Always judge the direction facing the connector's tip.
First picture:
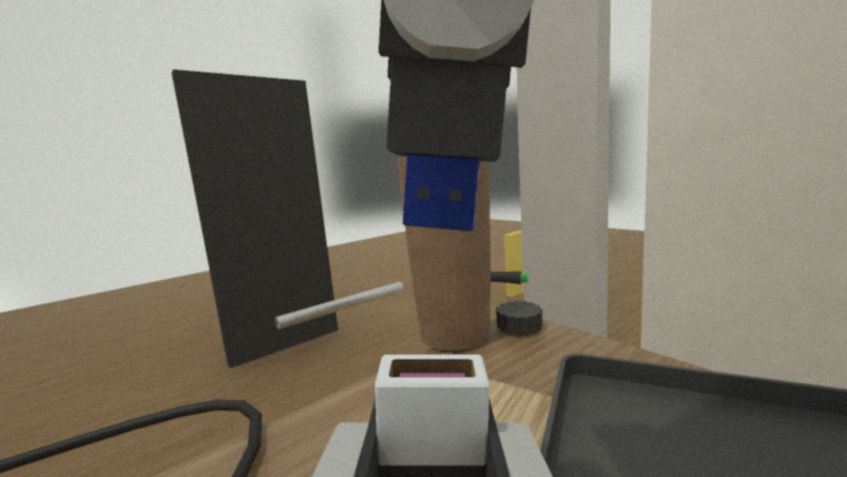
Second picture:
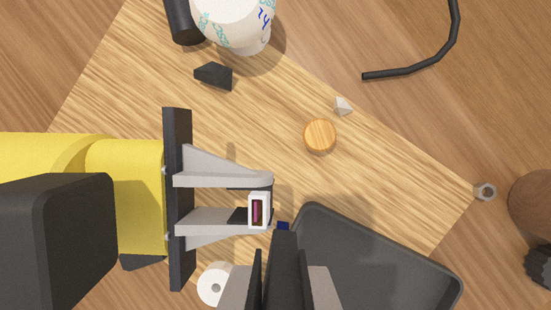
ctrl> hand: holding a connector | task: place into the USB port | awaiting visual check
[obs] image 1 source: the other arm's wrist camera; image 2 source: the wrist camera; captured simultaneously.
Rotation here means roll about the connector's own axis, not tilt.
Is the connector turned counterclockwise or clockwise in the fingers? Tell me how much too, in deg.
counterclockwise, 9°
